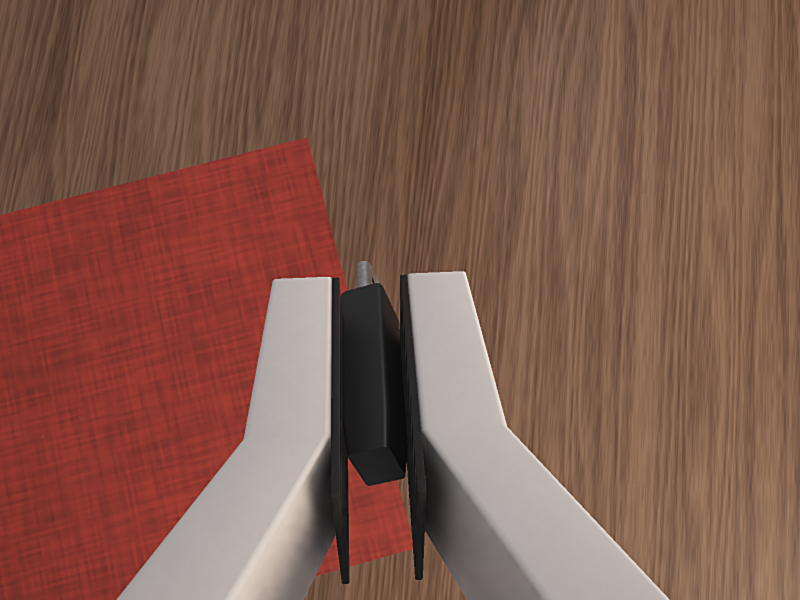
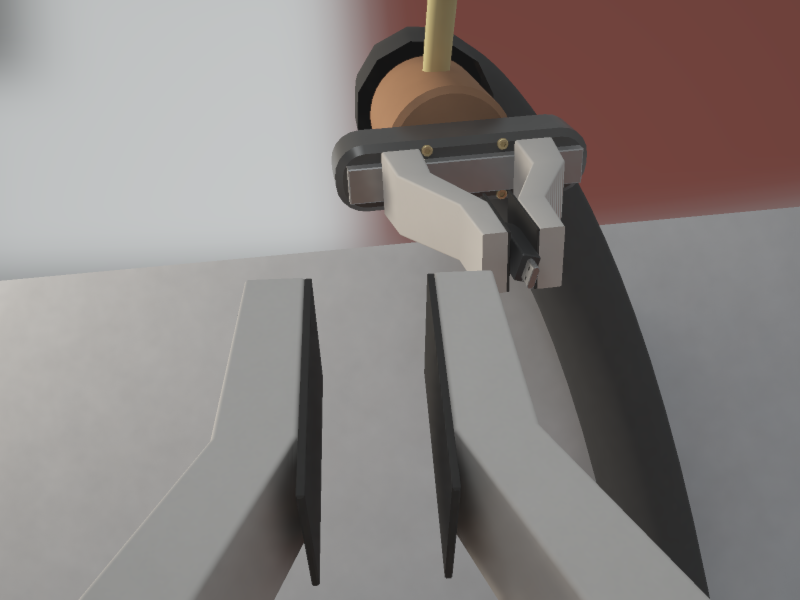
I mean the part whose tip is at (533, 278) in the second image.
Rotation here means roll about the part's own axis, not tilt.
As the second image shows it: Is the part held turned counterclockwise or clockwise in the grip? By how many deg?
17° clockwise
